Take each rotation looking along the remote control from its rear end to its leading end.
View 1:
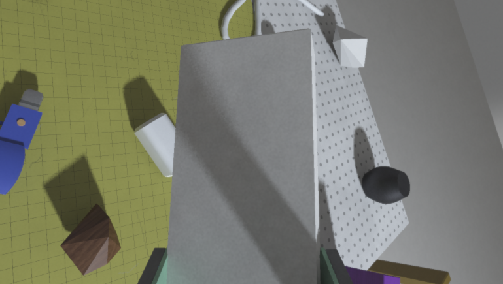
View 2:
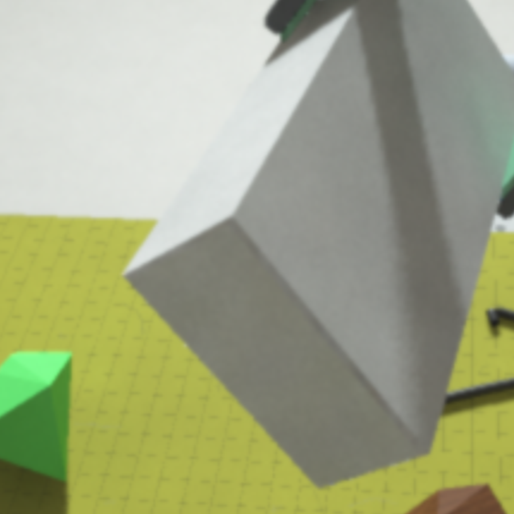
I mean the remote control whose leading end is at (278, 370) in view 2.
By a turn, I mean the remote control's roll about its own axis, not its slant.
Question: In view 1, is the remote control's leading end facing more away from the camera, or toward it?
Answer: away
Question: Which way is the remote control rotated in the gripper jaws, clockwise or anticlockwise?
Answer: anticlockwise
